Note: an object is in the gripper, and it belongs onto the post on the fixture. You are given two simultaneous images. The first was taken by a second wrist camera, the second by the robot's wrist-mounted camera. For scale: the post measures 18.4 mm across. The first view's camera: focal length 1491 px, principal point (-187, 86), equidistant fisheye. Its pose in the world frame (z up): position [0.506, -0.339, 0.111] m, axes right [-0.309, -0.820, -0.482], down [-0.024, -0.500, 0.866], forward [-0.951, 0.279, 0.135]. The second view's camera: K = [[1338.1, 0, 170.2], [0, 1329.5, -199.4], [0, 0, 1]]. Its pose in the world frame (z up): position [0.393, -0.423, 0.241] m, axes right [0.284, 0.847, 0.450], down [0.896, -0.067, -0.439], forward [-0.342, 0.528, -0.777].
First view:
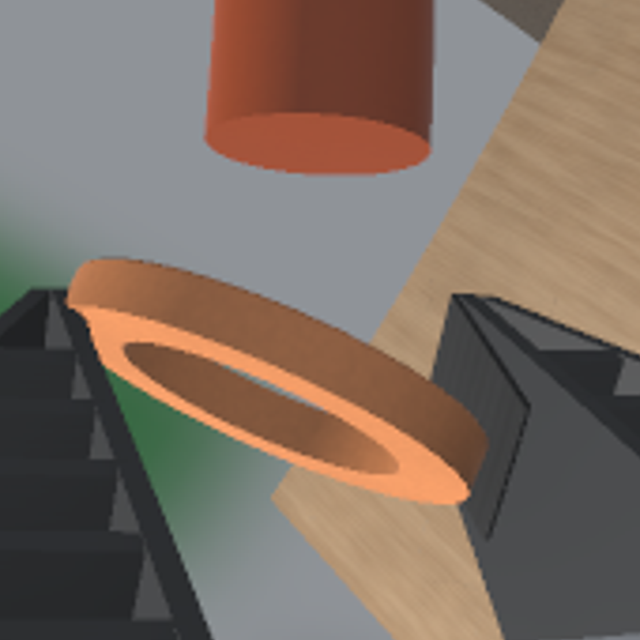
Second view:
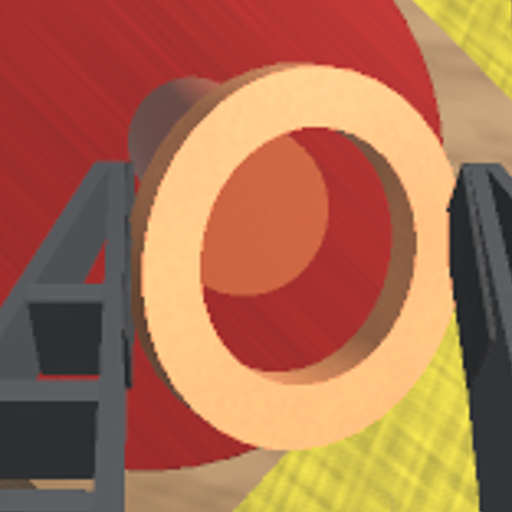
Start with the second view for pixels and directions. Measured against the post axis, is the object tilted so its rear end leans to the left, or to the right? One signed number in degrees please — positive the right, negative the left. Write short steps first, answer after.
Leading end at (290, 245)
10 mm back along its center line: (346, 268)
If it were straight, that would be at (311, 270)
The difference has a component of 36.3 px to the right
At about 11.01 px/mm, that's 36.3 / 11.01 = 3.3 mm
Its rear end leans asin(3.3 / 10) = 19° that way, so its leading end points to the left
Answer: 19
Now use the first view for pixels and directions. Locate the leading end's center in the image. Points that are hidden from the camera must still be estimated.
(281, 362)
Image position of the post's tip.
(317, 146)
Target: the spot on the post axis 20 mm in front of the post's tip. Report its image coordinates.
(296, 397)
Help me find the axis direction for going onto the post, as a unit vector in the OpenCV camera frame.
[0.15, -0.95, 0.27]
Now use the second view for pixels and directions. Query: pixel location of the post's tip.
(245, 209)
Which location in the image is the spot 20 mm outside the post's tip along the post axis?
(279, 252)
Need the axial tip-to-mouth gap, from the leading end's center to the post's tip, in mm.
17.4
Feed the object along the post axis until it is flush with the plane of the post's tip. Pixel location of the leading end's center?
(259, 208)
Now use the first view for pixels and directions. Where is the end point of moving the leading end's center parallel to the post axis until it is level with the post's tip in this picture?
(299, 144)
